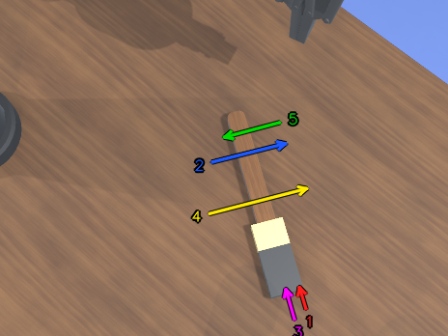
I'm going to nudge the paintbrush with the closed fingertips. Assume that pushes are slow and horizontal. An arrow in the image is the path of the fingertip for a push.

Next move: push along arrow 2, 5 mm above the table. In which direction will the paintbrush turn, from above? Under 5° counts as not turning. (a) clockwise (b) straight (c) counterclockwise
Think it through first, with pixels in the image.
The push goes from (212, 162) to (285, 143).
In the image, it goes mostly right.
The center of mass is at (263, 212).
The push's line passes above the center of mass.
Pushing right, above the center of mass, turns it clockwise.
Answer: a
